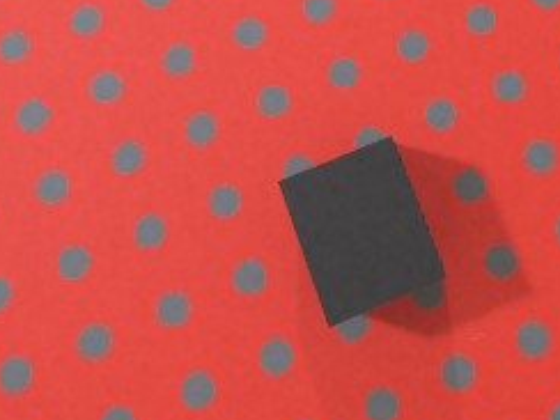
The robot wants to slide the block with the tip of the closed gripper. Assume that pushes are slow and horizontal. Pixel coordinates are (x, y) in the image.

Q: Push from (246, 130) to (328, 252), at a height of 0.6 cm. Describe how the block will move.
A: It slides, and turns counterclockwise by about 40° (seen from above).
